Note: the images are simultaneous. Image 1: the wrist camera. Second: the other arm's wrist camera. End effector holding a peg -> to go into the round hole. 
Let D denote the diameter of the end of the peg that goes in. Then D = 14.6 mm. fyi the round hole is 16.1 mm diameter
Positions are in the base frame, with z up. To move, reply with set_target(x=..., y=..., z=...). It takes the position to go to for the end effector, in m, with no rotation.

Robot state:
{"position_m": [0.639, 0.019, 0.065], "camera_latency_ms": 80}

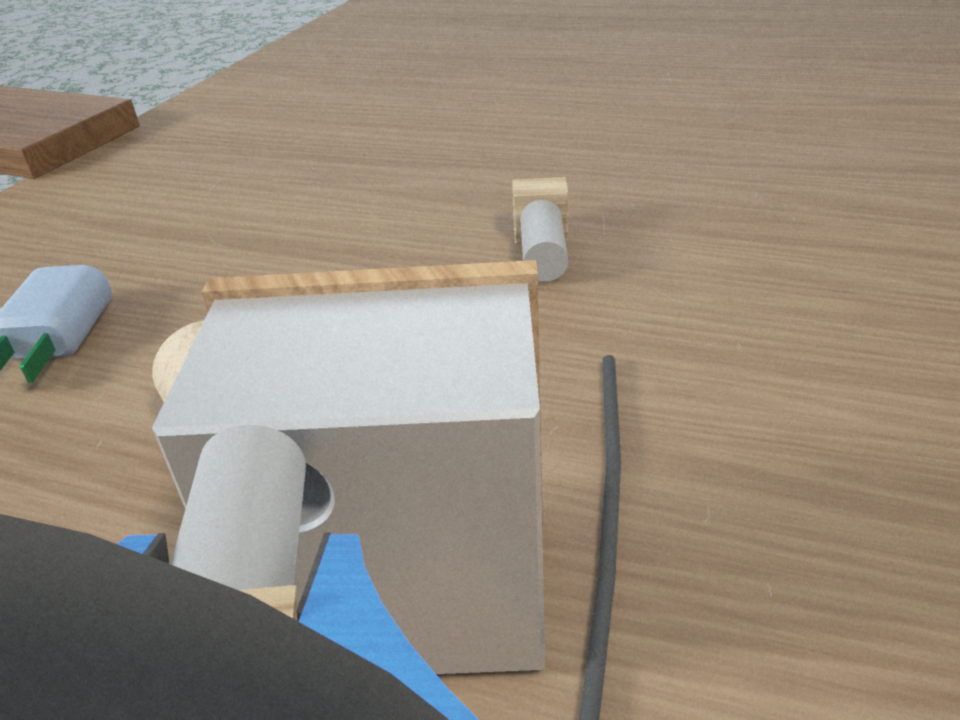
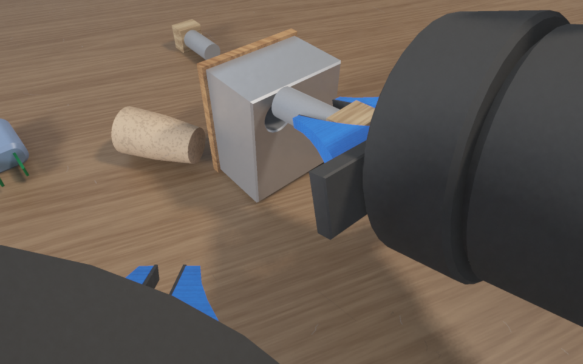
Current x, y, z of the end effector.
[0.639, 0.019, 0.065]
